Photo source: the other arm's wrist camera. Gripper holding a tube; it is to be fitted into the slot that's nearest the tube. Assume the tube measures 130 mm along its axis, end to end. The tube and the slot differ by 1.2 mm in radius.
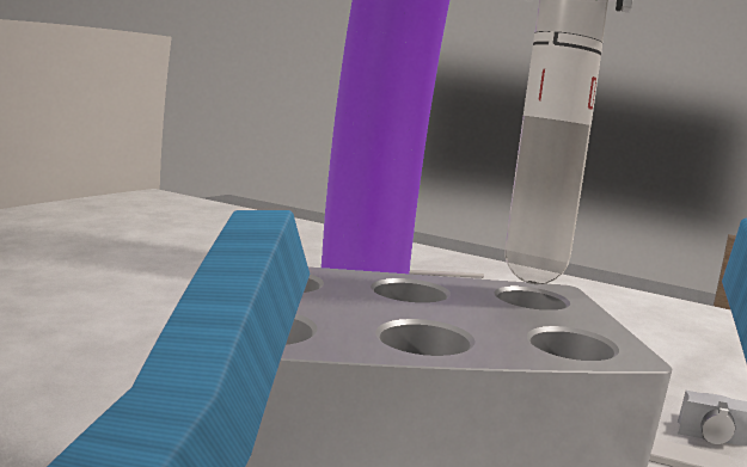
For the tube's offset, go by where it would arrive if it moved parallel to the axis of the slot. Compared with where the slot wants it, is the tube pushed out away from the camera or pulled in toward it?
Pulled in
